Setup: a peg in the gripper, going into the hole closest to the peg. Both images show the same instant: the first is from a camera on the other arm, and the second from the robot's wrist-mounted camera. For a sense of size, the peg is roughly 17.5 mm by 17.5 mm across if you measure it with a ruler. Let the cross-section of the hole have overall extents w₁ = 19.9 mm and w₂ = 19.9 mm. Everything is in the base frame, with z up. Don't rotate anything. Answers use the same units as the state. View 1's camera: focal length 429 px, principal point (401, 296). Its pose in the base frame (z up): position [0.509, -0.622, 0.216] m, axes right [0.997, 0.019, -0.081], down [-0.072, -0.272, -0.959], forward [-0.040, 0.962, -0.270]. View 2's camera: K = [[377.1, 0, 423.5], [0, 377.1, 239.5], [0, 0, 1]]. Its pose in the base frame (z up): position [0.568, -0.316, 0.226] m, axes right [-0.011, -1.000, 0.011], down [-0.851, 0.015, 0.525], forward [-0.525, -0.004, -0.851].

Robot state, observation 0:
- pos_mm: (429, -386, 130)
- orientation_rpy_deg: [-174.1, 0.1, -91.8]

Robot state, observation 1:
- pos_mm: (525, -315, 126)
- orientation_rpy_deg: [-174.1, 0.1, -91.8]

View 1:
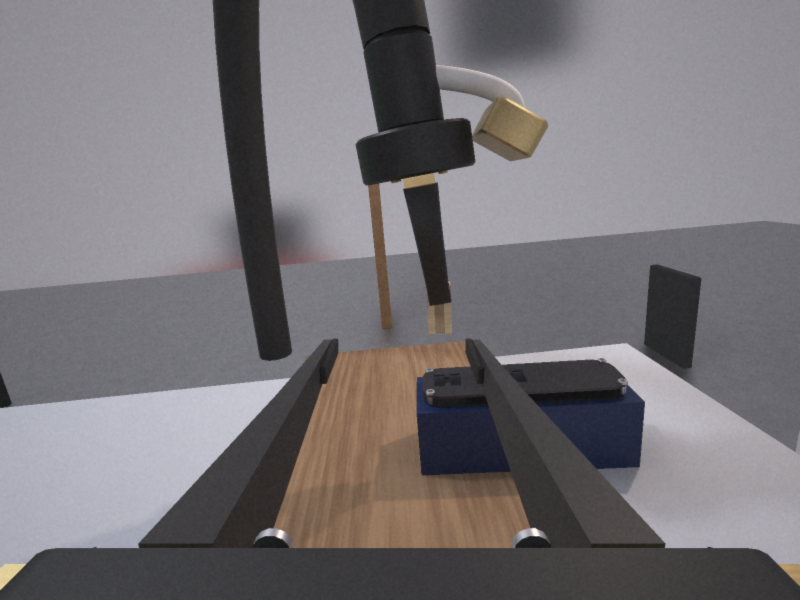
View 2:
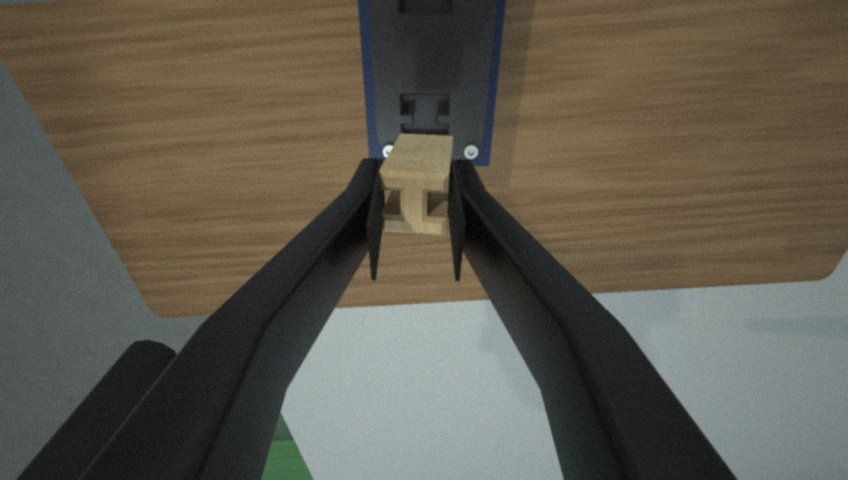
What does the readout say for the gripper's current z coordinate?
126
